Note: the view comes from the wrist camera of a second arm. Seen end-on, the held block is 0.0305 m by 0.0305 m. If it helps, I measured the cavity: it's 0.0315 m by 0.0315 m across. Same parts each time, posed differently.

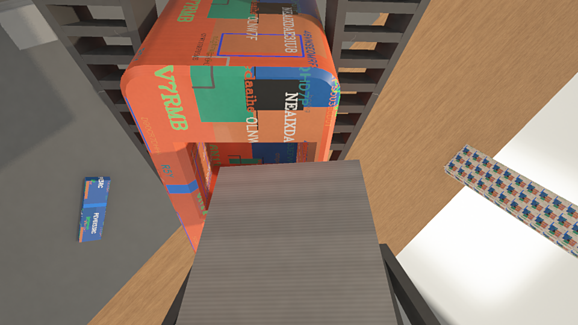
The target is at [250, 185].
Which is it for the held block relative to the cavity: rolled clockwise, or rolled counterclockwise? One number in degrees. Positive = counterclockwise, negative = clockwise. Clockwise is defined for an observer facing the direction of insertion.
+8
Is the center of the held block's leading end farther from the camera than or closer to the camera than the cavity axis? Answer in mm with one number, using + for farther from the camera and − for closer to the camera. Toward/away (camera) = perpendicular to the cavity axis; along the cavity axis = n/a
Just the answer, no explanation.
-6.0
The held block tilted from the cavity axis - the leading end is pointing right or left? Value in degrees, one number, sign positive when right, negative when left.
+4
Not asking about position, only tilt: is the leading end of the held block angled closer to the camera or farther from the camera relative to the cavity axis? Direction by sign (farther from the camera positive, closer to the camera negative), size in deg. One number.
+5
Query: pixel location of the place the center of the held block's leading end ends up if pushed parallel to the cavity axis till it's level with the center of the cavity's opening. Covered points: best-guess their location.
[292, 172]
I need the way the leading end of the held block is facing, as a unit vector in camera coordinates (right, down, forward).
[0.02, -0.68, 0.73]
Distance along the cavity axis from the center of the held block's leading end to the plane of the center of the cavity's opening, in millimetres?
10.7 mm

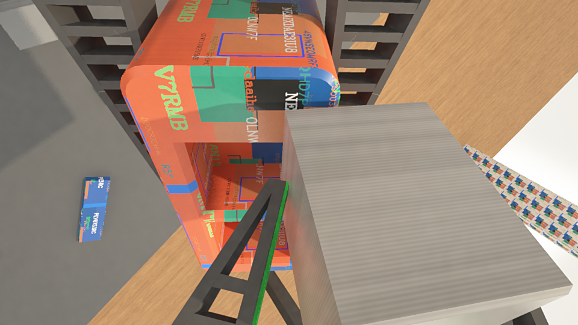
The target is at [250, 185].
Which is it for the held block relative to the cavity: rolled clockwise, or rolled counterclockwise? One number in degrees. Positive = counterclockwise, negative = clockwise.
-1
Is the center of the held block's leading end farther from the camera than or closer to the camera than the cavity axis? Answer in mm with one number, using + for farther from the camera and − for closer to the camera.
-14.8
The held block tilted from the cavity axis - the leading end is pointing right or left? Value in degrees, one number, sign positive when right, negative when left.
-7
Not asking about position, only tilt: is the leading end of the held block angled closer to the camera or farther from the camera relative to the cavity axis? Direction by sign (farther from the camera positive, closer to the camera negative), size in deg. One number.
0
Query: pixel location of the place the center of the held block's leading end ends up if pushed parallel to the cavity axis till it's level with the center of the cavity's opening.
[340, 144]
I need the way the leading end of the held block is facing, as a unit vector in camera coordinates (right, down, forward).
[-0.17, -0.73, 0.66]
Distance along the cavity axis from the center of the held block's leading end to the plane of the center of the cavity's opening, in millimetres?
3.7 mm

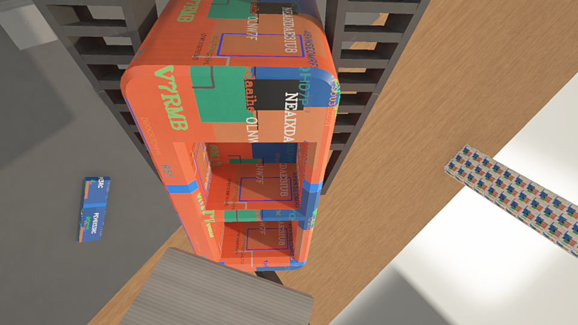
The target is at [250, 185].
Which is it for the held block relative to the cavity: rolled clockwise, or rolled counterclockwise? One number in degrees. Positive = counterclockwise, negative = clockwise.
-2
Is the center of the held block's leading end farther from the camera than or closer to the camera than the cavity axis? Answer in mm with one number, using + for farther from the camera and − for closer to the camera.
+3.2
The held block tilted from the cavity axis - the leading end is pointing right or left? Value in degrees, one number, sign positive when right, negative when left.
+20
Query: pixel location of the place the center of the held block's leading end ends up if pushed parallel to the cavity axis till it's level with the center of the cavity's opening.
[249, 192]
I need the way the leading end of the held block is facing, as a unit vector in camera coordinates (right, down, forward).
[0.30, -0.70, 0.65]
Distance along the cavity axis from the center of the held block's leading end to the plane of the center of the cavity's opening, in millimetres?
29.2 mm

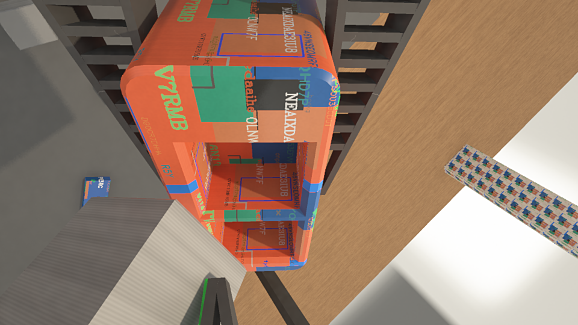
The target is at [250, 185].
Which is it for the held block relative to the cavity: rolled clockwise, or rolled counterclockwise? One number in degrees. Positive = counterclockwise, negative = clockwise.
+26
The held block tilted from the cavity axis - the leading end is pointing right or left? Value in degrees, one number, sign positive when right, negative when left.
+20
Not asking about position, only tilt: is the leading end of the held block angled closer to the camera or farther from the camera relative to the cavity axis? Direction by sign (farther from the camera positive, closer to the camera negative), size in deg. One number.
-7
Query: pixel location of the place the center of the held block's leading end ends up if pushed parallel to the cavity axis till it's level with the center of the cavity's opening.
[183, 187]
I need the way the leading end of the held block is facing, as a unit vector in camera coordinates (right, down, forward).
[0.31, -0.72, 0.62]
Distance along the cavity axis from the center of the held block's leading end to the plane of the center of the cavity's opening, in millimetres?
14.3 mm
